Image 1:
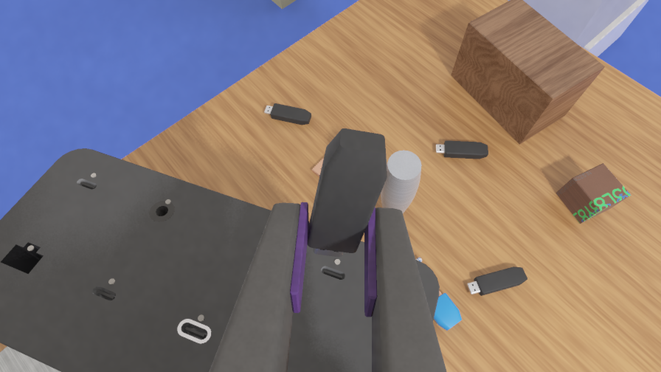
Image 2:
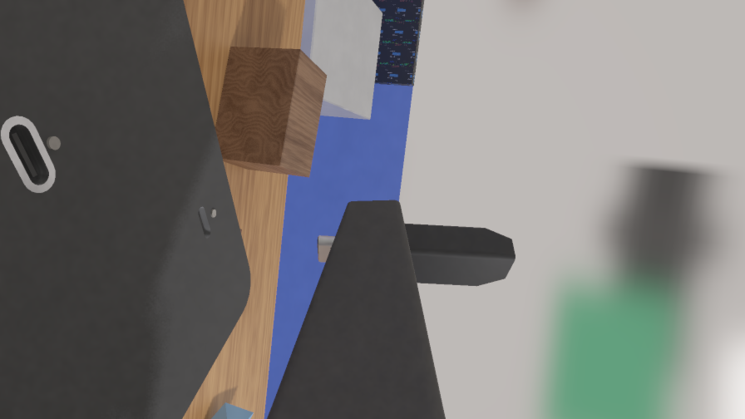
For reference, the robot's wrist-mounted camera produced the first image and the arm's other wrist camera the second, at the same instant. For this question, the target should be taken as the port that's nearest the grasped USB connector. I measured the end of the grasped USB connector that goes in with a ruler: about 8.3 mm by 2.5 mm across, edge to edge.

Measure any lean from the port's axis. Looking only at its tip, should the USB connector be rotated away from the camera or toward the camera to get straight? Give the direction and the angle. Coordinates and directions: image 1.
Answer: Away from the camera, 7.1°
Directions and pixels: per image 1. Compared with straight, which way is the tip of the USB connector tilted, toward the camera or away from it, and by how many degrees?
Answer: Toward the camera, 7.1°
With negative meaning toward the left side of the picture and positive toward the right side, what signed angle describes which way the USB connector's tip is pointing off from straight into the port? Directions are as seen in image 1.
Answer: -8.8°
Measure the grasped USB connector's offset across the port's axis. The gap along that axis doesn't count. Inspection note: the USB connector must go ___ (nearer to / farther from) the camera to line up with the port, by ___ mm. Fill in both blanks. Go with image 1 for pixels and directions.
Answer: Farther from, 6.2 mm
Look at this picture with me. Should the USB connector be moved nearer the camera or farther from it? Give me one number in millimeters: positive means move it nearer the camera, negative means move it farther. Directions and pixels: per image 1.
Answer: -6.2 mm
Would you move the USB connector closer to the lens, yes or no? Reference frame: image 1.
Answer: No
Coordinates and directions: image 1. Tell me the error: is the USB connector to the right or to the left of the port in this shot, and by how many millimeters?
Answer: To the left, 1.8 millimeters
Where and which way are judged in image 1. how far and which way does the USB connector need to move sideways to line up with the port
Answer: 1.8 mm right
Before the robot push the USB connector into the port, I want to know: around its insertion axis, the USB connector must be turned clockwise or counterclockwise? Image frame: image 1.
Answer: Clockwise
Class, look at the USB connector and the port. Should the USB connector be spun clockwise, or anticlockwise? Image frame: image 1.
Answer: clockwise
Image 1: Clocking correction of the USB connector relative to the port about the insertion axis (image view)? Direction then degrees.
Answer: CW 17.1 deg
